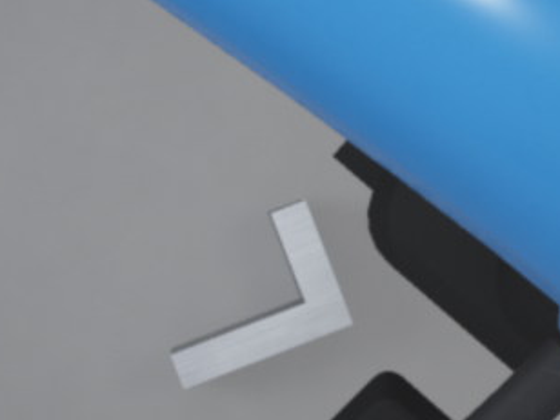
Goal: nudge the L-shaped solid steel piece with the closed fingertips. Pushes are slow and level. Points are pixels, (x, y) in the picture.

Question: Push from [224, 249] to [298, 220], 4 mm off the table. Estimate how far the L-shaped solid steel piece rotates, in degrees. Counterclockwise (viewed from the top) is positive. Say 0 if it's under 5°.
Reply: -20
